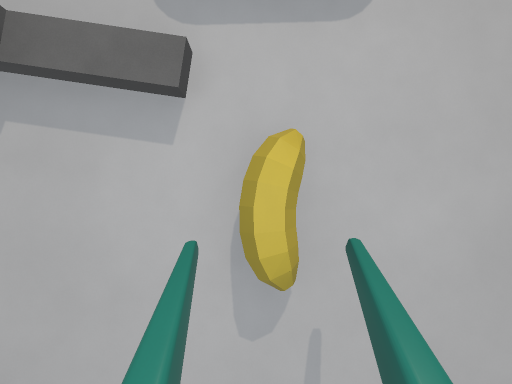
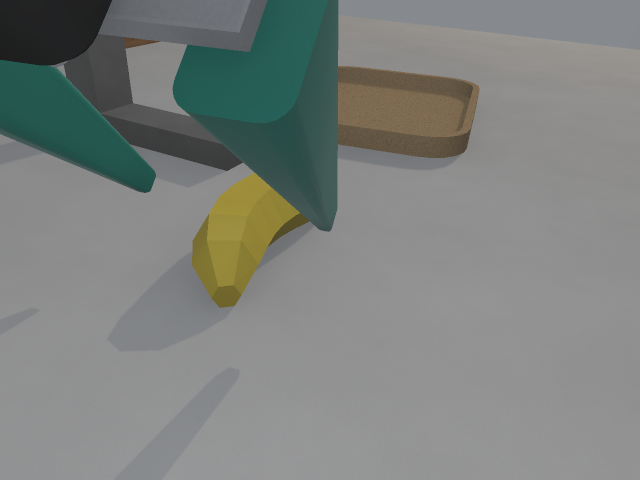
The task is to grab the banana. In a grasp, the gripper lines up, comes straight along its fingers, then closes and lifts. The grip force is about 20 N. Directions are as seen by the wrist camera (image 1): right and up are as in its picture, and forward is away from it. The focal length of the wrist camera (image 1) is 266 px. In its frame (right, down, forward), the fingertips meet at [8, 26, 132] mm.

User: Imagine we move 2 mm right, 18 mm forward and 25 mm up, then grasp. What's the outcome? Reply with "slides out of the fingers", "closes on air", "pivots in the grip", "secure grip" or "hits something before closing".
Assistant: secure grip
